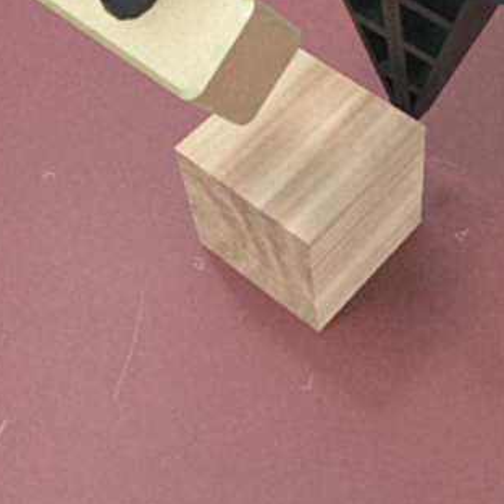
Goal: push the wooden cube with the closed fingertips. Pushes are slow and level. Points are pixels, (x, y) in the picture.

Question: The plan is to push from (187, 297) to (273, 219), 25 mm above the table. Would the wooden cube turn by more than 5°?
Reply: No
